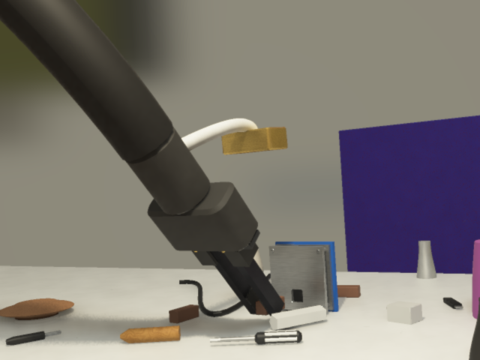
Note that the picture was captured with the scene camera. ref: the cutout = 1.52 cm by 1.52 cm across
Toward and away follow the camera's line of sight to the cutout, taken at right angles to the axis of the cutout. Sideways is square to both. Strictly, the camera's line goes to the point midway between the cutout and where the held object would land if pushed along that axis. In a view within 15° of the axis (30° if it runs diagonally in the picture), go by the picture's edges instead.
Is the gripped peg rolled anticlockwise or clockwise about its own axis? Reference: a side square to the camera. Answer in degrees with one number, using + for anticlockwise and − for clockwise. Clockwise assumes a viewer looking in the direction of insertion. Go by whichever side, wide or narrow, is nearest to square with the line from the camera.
-19
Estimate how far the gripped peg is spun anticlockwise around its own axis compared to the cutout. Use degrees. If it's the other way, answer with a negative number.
0
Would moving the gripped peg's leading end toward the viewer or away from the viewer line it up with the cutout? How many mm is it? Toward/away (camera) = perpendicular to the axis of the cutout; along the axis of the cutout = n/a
0 mm
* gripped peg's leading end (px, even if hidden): [279, 302]
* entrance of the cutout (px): [297, 296]
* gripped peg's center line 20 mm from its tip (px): [269, 305]
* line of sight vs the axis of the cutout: 33 degrees
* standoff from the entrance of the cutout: 38 mm
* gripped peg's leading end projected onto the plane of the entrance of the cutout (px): [297, 295]
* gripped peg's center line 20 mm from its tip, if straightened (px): [269, 305]
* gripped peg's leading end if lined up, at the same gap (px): [279, 302]
